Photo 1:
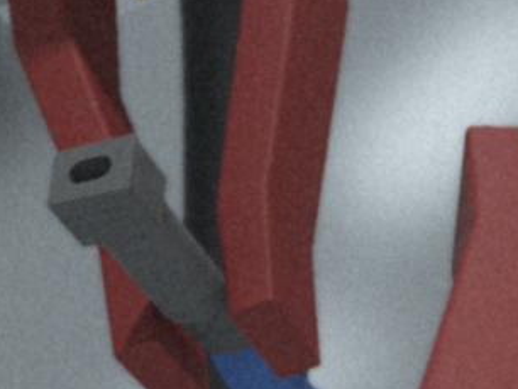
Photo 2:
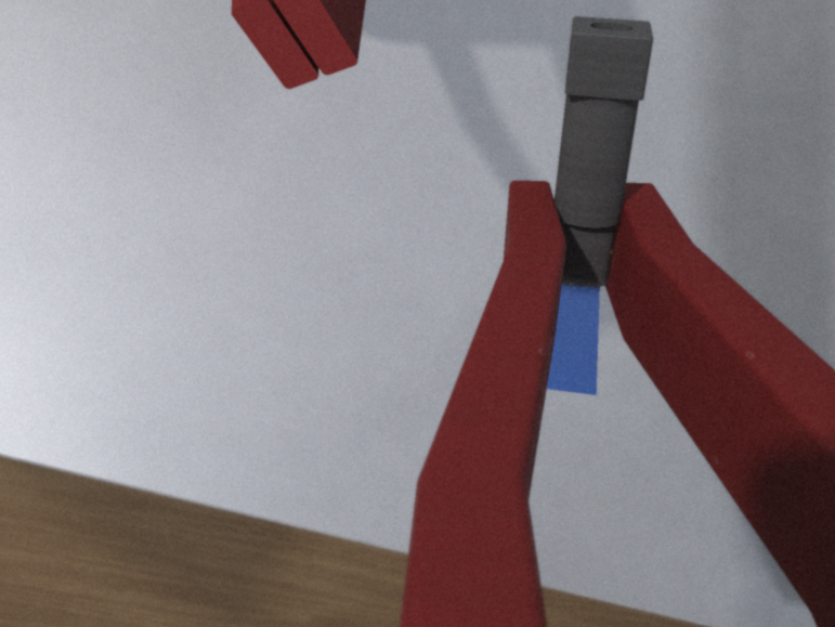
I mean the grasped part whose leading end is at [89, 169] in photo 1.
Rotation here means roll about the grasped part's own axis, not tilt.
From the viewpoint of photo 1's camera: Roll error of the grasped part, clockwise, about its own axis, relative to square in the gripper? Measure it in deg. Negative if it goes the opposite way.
10
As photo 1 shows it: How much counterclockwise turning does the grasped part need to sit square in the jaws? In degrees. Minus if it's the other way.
10
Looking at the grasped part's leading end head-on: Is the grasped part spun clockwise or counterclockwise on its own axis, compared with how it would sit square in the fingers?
clockwise
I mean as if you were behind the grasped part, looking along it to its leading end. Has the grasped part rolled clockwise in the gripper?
no
